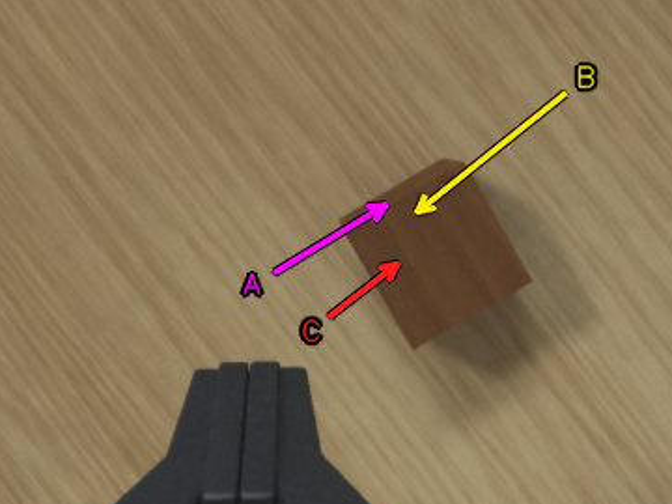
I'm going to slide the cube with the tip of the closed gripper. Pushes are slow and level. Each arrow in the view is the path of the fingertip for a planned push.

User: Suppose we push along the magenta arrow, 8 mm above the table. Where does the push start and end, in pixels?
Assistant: From [275, 272] to [385, 205]

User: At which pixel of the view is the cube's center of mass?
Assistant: [429, 248]

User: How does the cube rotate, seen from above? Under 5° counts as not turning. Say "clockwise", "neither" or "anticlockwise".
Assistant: clockwise
